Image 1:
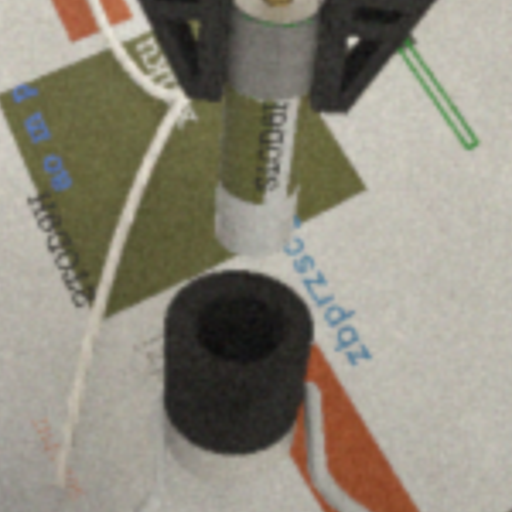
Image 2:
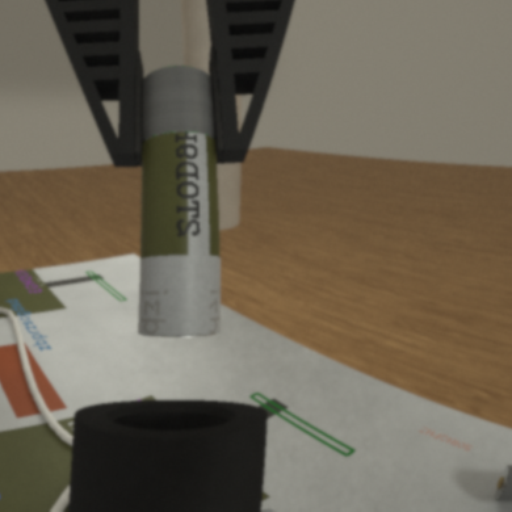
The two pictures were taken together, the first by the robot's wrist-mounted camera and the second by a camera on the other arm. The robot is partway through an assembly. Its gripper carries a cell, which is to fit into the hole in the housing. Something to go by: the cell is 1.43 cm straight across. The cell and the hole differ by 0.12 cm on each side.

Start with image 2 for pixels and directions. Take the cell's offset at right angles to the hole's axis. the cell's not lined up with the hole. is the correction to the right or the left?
to the left
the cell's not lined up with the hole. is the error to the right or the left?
to the right
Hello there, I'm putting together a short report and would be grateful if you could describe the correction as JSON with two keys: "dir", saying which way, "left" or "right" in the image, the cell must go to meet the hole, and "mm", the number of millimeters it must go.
{"dir": "left", "mm": 1}
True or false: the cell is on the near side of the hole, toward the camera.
False
